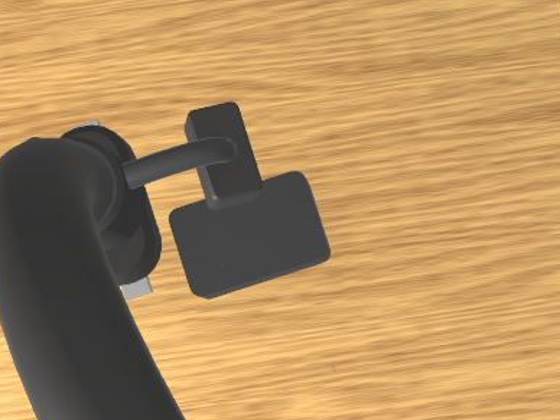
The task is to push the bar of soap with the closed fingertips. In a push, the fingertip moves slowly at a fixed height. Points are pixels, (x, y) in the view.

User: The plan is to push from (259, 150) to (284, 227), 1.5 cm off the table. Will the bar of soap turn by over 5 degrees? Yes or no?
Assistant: Yes
